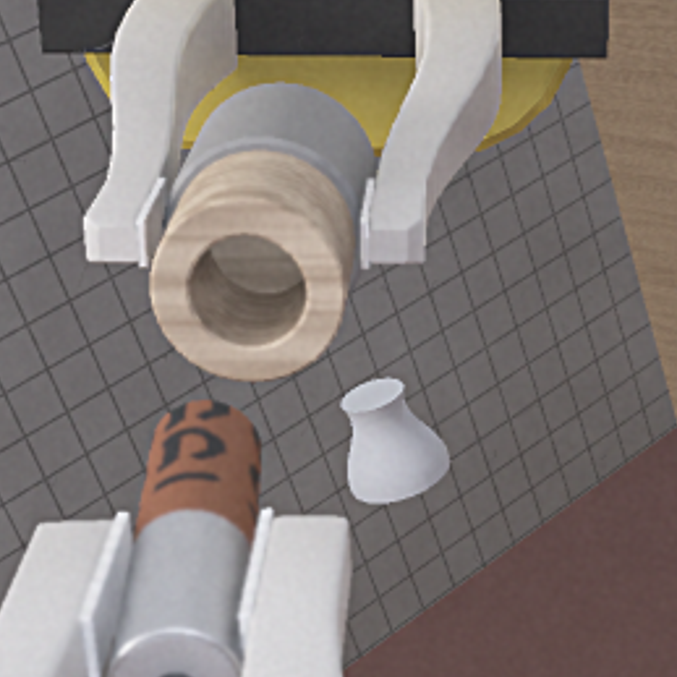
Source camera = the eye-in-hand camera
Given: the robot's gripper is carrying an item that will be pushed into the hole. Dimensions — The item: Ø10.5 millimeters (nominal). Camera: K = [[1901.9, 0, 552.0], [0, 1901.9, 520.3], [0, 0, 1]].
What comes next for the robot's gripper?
Swing the item's back end 4 degrees left, pivoting on its tip. Shift the item 1.9 mm towards the camera. Then slide it straight in.
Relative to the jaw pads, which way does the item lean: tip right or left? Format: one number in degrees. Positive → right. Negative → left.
-4
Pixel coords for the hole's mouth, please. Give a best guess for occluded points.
(247, 292)
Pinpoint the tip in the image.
(207, 448)
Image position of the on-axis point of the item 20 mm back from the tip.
(195, 544)
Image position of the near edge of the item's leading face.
(221, 402)
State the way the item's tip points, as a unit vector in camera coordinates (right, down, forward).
[-0.11, -0.45, 0.89]
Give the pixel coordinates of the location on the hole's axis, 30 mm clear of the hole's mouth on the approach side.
(216, 392)
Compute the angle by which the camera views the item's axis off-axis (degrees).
25
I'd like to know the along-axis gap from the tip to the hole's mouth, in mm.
39.1
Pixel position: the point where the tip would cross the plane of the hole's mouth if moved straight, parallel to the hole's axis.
(249, 310)
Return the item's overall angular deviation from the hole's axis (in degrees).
4
